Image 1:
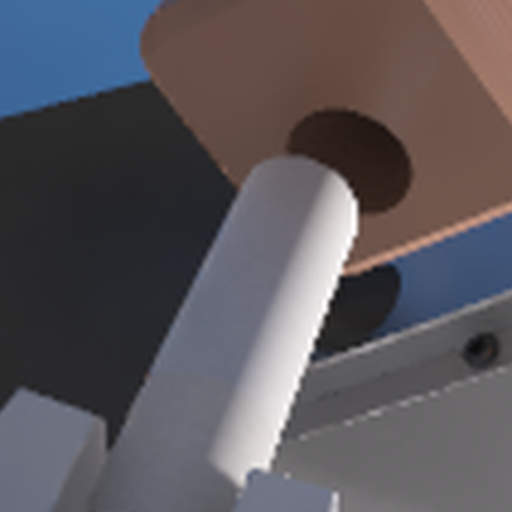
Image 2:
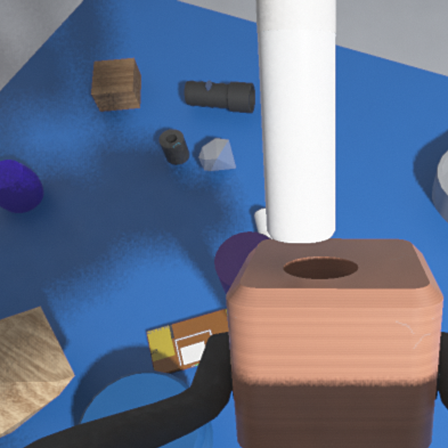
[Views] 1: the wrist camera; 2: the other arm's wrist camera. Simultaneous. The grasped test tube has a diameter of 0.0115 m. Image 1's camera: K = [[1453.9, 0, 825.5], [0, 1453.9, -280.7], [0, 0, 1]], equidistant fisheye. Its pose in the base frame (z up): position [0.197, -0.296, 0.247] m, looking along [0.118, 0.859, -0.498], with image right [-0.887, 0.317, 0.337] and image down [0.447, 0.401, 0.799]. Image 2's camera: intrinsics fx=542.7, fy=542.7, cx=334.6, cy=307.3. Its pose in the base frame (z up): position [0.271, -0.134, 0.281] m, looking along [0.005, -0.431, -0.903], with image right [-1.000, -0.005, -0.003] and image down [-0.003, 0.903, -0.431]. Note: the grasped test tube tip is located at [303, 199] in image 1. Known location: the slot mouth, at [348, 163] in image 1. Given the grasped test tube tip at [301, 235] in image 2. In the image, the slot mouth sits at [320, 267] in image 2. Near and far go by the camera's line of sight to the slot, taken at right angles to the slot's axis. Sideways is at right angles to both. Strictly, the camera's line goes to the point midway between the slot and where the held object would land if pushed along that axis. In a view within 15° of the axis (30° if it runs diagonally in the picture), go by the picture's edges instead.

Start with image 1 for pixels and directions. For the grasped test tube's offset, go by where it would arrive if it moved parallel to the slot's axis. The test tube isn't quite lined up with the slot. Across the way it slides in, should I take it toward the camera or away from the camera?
toward
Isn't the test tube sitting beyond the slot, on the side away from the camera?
Yes
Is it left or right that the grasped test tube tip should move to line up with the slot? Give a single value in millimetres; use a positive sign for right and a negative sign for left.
2.6
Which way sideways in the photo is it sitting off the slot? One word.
left
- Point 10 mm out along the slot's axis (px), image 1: [322, 225]
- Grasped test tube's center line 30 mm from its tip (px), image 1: [208, 418]
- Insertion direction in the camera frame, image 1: [-0.03, -0.32, 0.95]
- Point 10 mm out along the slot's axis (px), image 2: [320, 209]
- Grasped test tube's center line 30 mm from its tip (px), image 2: [296, 37]
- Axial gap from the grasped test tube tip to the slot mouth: 5.4 mm
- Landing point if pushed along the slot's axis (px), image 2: [301, 265]
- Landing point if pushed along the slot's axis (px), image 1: [317, 167]
